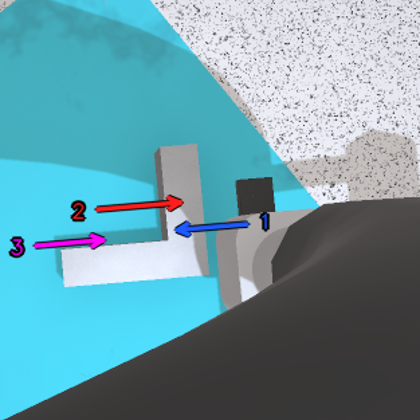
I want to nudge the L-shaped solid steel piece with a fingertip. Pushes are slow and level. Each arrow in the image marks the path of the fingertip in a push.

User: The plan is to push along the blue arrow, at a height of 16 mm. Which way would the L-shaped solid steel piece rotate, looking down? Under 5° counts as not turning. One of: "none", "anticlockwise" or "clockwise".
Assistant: none
